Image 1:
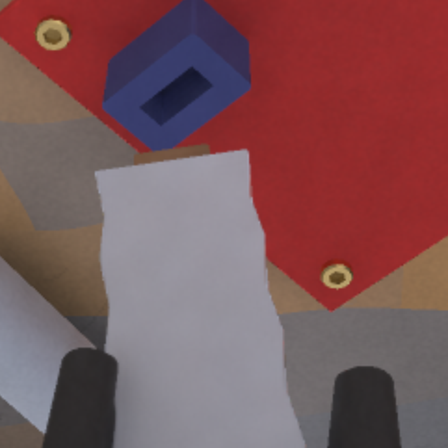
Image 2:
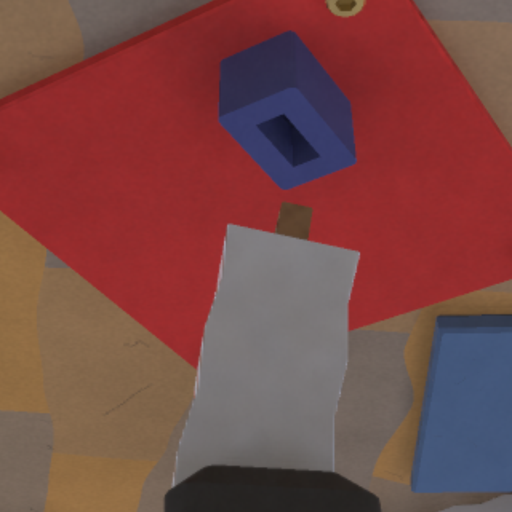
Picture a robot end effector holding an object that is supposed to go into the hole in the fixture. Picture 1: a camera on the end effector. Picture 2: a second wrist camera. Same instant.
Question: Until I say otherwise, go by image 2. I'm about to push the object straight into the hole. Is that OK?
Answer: Not yet. Swing the object's tail end 10.2° right and 4.7° toward the camera, pivoting on its tip. Twist it 38.0° counterclockwise, as seen from its tail end. Then guide it straight in.
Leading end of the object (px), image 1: (172, 158)
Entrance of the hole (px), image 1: (176, 96)
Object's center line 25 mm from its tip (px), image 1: (199, 377)
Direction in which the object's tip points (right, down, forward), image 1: [-0.12, -0.59, 0.80]
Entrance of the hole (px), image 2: (288, 141)
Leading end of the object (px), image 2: (292, 223)
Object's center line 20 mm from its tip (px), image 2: (258, 425)
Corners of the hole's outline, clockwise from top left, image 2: (255, 125), (283, 113), (320, 156), (293, 167)
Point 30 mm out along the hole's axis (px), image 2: (298, 410)
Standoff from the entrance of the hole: 10.9 mm
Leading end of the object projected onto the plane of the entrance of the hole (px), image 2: (289, 140)
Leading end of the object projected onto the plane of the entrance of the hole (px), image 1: (175, 96)

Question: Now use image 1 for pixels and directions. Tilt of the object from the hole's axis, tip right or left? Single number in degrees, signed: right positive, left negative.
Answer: -7.5

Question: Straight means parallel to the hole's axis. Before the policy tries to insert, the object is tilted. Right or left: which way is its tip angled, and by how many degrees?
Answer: Left, 7.5 degrees
